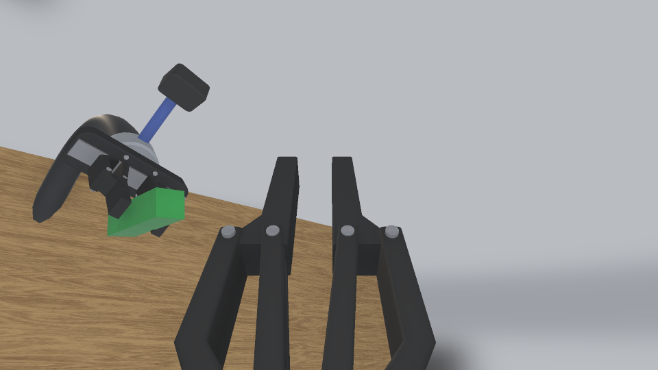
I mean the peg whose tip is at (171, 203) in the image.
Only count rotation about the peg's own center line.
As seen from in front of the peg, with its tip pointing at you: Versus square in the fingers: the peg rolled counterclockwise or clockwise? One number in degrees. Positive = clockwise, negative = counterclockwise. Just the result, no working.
-22
